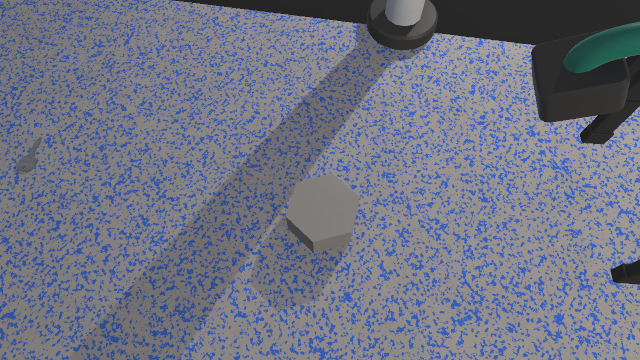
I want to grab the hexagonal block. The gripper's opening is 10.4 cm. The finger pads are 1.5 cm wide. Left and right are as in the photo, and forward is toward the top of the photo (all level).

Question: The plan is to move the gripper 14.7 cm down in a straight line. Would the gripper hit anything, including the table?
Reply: Yes
